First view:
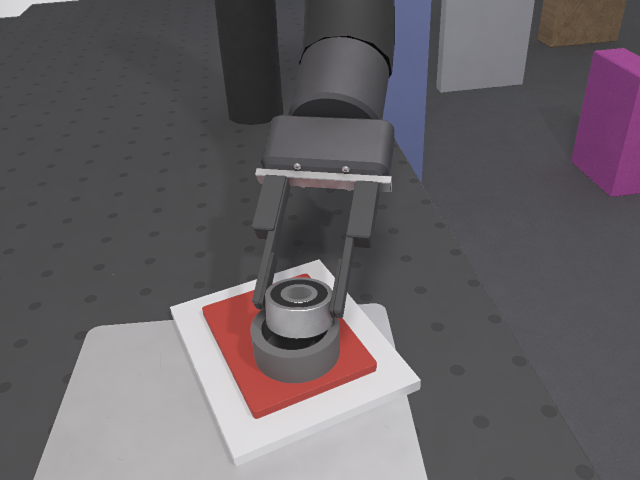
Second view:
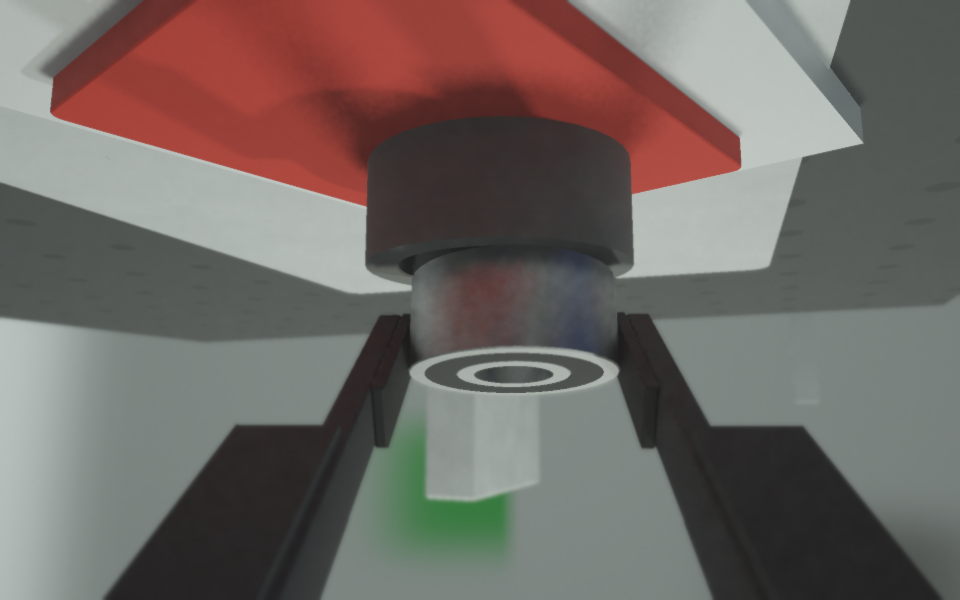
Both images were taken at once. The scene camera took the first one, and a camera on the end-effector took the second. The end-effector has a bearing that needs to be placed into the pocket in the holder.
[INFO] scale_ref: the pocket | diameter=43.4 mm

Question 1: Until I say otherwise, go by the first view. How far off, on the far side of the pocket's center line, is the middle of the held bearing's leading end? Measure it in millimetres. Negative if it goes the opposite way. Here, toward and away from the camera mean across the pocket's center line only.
1.1
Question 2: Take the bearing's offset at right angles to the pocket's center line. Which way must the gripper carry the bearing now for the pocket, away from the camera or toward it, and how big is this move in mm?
Toward the camera, 1.1 mm.
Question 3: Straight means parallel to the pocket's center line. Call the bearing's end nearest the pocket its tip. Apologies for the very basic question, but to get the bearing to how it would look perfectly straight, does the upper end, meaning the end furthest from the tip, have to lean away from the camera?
No
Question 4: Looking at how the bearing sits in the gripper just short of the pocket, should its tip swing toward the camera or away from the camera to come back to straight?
Its tip should swing 9° away from the camera.
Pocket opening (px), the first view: (294, 325)
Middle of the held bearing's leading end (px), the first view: (299, 319)
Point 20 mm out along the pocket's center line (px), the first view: (292, 301)
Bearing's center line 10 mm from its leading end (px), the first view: (299, 306)
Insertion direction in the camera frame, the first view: [0.05, 0.82, 0.56]
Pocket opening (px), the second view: (498, 269)
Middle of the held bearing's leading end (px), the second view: (512, 284)
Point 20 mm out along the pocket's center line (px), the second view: (499, 361)
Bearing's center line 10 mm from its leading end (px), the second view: (513, 330)
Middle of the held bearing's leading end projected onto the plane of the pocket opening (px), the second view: (512, 267)
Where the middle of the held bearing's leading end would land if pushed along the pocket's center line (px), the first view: (299, 324)
